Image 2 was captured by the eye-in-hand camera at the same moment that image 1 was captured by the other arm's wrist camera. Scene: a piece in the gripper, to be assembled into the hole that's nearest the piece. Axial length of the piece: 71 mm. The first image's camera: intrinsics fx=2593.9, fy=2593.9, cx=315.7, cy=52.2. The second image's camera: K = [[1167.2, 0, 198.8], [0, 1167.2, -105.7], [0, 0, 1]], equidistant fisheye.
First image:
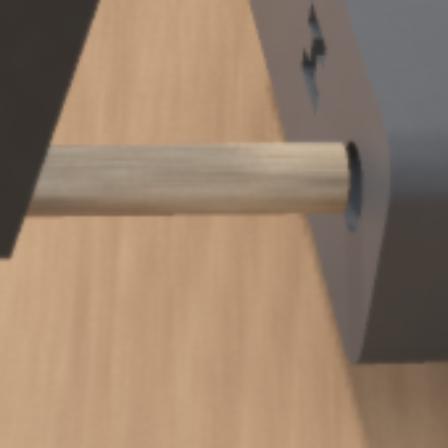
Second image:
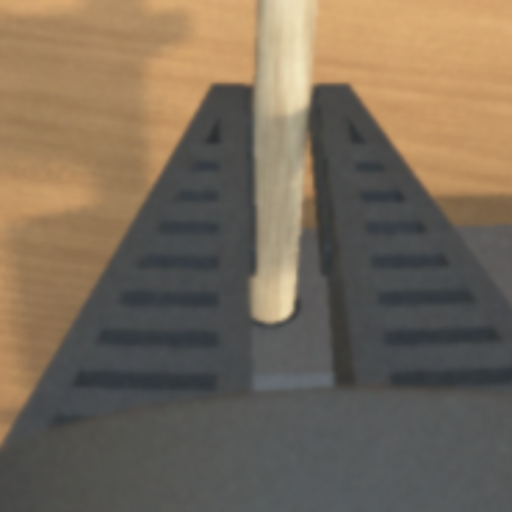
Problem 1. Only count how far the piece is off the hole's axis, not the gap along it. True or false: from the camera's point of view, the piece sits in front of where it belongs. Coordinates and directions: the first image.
True
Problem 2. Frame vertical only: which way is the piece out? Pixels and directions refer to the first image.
Toward the top
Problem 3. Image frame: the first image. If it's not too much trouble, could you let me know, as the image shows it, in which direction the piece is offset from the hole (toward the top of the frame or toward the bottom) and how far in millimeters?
Toward the top of the frame, 1 mm
